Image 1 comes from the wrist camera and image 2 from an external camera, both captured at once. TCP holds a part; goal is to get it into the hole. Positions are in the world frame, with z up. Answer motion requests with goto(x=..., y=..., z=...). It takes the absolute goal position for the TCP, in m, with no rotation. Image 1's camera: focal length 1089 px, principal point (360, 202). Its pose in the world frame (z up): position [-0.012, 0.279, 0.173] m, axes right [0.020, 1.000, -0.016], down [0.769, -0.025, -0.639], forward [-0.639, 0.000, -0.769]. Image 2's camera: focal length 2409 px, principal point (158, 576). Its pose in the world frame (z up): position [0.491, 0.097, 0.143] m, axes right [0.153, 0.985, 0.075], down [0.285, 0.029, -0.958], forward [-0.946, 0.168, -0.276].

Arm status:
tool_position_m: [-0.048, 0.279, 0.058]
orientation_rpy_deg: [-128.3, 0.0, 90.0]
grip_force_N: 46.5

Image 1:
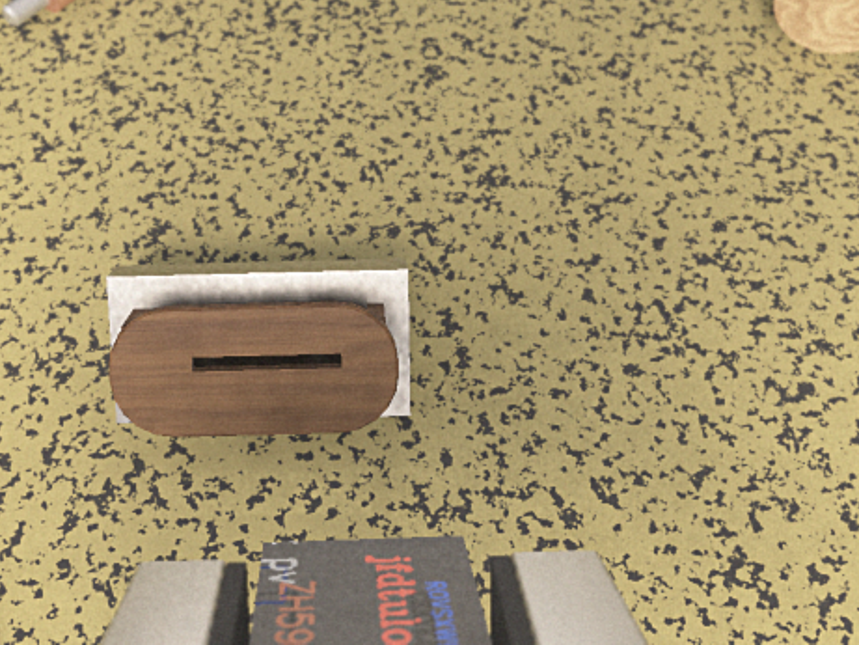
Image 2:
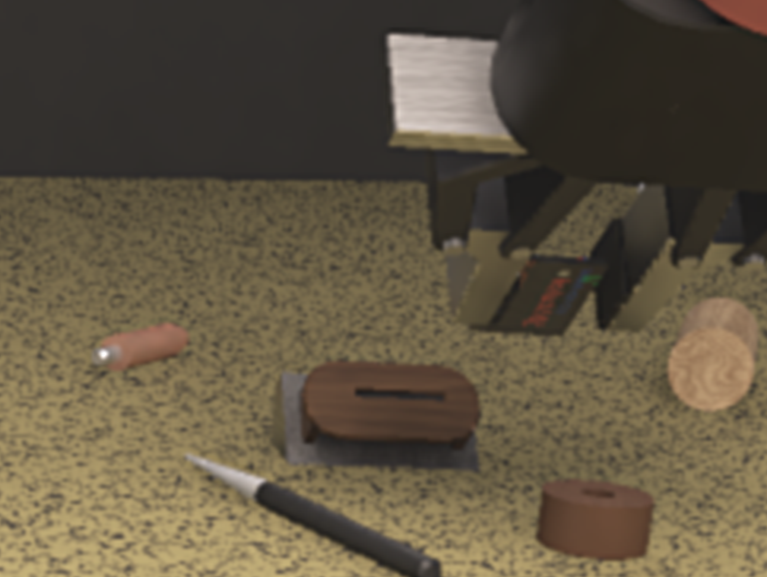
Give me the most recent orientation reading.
[-128.3, 0.0, 90.0]
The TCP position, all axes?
[-0.048, 0.279, 0.058]
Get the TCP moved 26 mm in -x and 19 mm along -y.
goto(x=-0.074, y=0.260, z=0.058)
